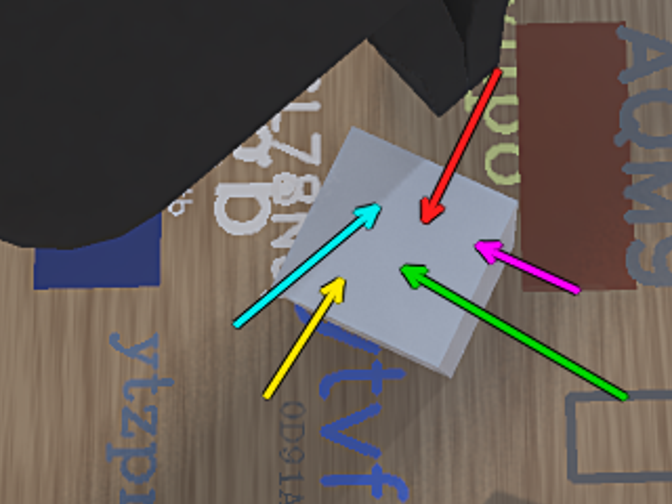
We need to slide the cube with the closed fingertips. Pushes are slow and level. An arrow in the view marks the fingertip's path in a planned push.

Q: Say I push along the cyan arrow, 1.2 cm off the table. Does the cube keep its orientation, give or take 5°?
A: No.
